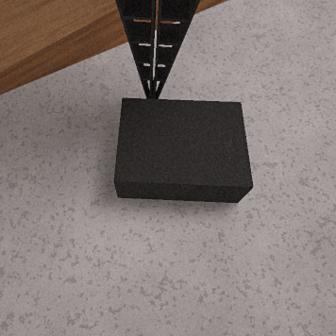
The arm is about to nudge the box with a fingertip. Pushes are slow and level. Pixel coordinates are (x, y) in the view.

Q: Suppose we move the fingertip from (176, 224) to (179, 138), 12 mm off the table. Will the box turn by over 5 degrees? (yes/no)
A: no
